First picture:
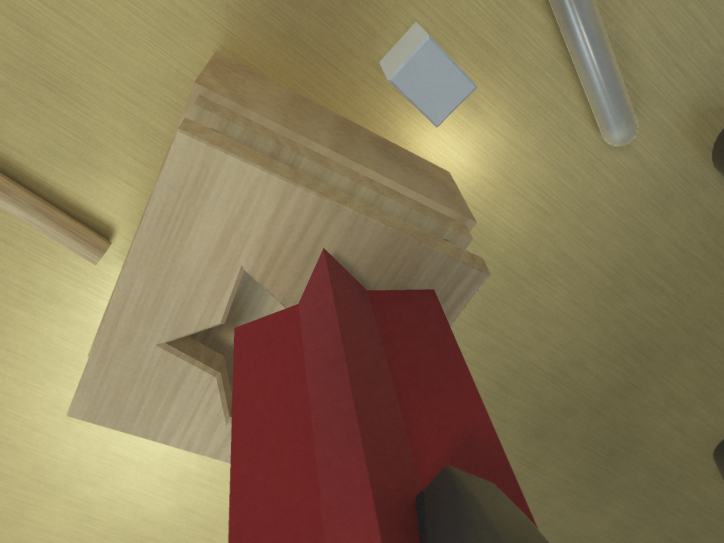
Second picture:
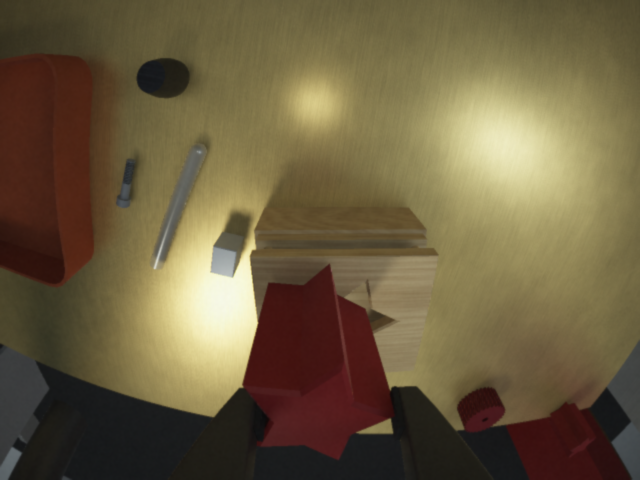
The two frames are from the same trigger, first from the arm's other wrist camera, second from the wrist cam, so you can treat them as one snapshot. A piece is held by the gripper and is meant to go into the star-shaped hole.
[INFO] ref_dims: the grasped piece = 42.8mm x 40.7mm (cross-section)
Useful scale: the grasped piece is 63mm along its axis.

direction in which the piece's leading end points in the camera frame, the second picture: [-0.03, -0.31, 0.95]
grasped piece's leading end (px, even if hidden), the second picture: (313, 308)

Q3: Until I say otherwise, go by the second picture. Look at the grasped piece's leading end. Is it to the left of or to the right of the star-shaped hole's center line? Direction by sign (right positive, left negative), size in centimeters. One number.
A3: -1.5
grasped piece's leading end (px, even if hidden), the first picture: (338, 329)
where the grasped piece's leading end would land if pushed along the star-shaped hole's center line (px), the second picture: (313, 305)

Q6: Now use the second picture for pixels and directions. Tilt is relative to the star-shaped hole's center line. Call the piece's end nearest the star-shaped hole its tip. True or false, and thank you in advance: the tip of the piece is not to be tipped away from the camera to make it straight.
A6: True

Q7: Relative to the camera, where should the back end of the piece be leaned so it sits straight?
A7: Away from the camera
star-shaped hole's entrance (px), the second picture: (347, 323)

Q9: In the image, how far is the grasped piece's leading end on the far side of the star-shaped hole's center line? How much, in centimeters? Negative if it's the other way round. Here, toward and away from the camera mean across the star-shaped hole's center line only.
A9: -1.1

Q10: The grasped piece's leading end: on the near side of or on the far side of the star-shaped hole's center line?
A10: near side
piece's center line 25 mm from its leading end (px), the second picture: (313, 342)
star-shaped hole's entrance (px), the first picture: (267, 356)

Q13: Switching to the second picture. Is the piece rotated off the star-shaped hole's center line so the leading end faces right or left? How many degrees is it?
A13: left, 1.3°
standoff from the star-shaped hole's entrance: 0.2 cm
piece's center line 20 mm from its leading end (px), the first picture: (352, 397)
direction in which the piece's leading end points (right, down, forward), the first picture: [-0.15, -0.58, 0.80]
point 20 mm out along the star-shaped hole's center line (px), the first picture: (260, 420)
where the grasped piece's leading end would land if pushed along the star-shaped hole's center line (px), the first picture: (338, 322)

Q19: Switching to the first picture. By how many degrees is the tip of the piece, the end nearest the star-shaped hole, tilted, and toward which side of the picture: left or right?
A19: 5.1° to the left

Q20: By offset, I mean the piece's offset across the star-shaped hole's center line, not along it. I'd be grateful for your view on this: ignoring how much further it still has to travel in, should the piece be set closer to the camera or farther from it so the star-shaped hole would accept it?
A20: farther
